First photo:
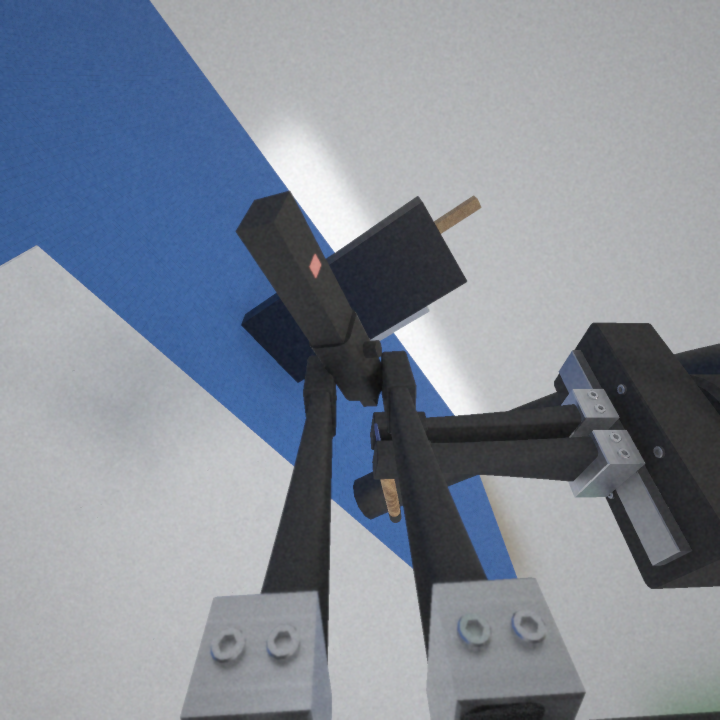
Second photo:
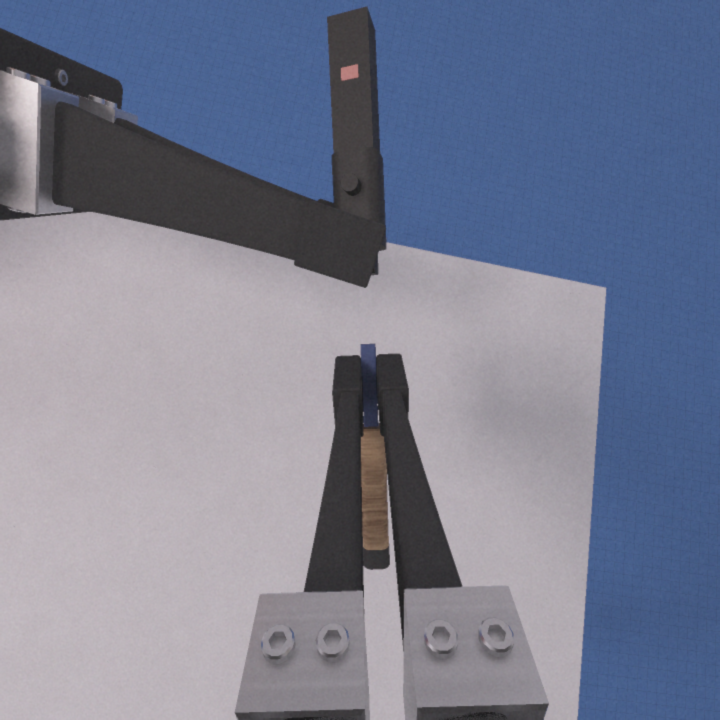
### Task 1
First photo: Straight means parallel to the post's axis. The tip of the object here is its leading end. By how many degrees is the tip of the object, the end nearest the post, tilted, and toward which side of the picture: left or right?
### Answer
12° to the right
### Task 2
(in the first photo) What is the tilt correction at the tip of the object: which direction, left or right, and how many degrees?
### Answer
Left, 12°
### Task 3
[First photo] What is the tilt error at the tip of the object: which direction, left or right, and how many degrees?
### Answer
Right, 12°
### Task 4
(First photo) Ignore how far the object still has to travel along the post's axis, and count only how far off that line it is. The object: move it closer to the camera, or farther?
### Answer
Farther
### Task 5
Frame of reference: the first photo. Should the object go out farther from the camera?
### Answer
Yes
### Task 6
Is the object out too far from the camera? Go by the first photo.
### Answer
No
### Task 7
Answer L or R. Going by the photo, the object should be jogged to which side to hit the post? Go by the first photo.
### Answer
L
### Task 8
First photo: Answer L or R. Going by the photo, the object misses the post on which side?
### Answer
R
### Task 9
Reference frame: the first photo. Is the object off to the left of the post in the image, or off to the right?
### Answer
It's off to the right.
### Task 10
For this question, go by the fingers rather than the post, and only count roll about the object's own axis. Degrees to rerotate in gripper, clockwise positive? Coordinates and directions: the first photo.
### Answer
-15°
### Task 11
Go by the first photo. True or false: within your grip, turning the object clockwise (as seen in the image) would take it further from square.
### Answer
True
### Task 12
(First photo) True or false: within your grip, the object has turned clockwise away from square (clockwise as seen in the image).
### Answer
True
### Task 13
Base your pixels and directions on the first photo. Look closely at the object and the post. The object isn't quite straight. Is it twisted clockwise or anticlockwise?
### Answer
clockwise
